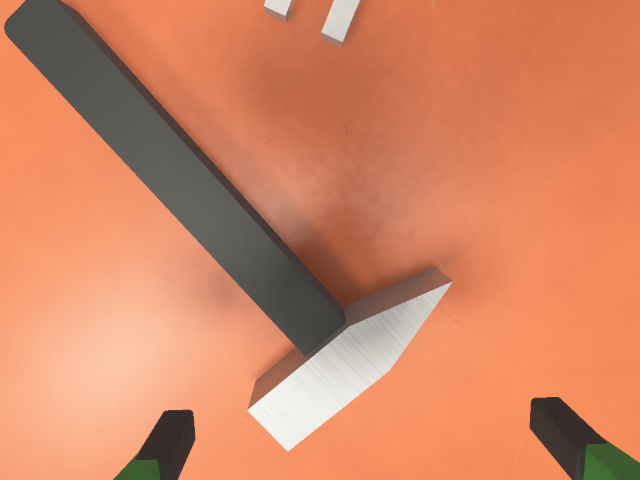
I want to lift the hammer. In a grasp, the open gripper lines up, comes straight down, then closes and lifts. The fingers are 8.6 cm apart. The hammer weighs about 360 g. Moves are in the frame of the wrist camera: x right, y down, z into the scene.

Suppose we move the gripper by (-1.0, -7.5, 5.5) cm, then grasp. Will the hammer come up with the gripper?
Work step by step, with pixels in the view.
Open fingertips: (210, 169) and (433, 162)
Their height above the table: 1.1 cm
Way in: a finger hits the hammer at (188, 181).
Answer: No.

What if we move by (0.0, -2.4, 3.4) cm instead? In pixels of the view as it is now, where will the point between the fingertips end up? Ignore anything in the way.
(352, 307)

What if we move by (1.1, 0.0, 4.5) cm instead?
(379, 367)

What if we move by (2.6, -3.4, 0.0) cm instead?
(464, 286)

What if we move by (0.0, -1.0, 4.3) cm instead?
(350, 340)

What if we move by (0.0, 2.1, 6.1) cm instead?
(347, 406)

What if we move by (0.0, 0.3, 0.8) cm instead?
(359, 418)

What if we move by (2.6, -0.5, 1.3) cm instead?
(446, 383)
